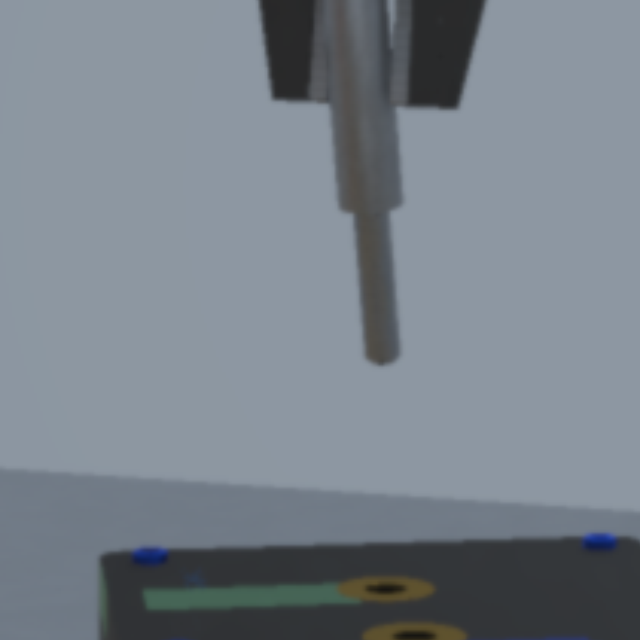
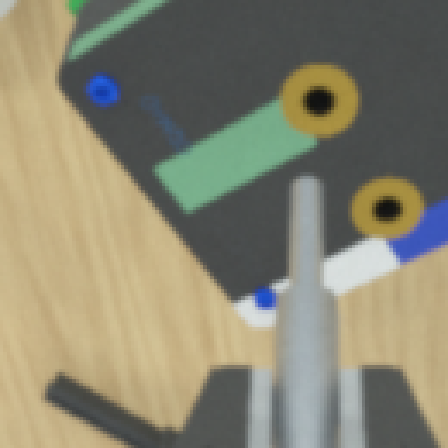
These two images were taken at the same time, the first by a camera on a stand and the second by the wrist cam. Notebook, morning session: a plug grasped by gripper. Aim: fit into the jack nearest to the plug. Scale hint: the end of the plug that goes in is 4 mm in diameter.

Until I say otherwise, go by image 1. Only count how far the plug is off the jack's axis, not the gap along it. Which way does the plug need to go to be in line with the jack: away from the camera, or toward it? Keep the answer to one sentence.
It needs to go toward the camera.
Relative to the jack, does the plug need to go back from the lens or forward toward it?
Forward toward the lens, 3 mm.
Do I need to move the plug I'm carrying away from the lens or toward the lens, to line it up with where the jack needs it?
I need to move it toward the lens.
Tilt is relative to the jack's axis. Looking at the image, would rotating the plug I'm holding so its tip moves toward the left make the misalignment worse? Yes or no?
No
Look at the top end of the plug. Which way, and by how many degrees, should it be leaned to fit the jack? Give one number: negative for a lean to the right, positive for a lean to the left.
-5°
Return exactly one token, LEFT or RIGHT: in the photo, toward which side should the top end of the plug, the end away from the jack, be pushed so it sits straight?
RIGHT
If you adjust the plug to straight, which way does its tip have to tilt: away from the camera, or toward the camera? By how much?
Toward the camera, 12 degrees
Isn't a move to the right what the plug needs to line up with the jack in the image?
Yes
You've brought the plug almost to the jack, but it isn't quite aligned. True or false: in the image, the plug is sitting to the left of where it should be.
True
